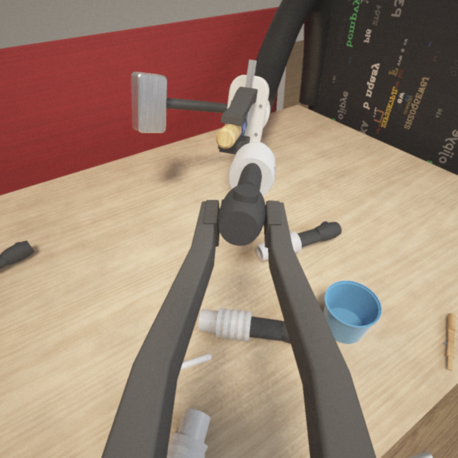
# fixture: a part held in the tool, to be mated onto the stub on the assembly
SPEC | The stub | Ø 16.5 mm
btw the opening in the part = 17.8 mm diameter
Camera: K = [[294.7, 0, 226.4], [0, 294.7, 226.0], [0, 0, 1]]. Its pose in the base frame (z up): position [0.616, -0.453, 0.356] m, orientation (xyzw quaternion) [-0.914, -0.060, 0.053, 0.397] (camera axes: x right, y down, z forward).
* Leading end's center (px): (256, 155)
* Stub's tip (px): (224, 139)
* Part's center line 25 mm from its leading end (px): (253, 165)
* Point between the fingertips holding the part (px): (242, 213)
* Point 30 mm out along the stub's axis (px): (218, 146)
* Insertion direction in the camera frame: [0.16, -0.44, 0.88]
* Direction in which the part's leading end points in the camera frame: [0.15, -0.49, 0.86]
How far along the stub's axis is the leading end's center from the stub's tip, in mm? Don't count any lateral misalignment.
Hard to tell when looking along the axis: probably 0 to 15 mm. A look from the side would help.
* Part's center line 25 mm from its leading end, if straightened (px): (253, 163)
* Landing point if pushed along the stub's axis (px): (256, 155)
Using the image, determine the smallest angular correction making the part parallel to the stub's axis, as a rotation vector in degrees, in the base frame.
[-3, 0, 0]
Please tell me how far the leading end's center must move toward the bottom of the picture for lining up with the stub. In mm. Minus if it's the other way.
-12.7
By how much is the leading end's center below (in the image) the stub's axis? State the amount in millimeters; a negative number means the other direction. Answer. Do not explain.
12.7
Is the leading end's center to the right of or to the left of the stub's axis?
Right
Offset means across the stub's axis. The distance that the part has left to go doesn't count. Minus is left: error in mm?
26.5 mm
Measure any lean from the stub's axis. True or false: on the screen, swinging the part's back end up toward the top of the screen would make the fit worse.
False
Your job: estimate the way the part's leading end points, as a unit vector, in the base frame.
[0.00, 0.97, -0.23]
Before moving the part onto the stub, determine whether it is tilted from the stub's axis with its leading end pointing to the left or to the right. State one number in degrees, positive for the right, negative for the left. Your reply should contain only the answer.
-0.3
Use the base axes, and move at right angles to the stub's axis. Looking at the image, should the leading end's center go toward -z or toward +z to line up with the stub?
+z
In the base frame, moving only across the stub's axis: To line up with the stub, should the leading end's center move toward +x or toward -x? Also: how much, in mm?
26.5 mm -x
